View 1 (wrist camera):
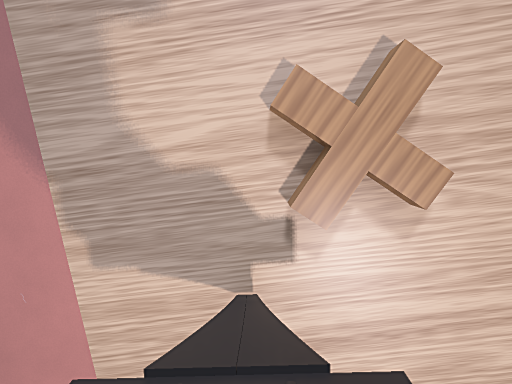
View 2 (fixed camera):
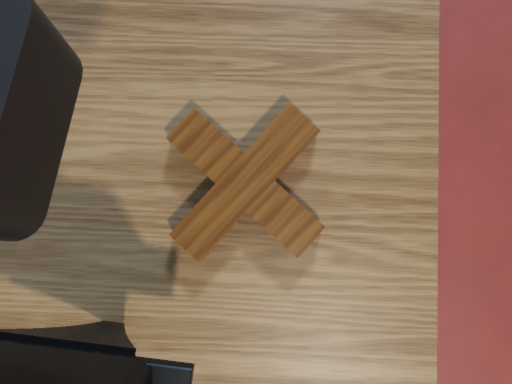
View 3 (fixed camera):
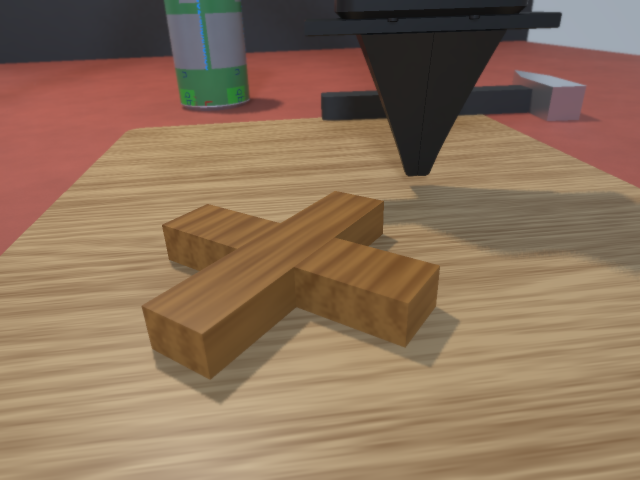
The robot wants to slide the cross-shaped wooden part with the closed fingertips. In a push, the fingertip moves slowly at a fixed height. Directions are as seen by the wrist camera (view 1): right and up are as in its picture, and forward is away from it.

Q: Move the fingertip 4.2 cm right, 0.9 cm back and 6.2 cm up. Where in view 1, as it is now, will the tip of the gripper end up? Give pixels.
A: (323, 190)

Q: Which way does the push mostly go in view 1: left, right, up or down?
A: up

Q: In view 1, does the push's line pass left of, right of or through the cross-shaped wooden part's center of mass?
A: Through it

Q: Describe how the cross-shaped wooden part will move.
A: It slides along with almost no turn.

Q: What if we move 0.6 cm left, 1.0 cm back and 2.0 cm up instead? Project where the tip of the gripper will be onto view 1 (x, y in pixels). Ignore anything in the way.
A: (236, 267)

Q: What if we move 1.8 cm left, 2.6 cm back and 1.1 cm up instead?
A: (209, 296)
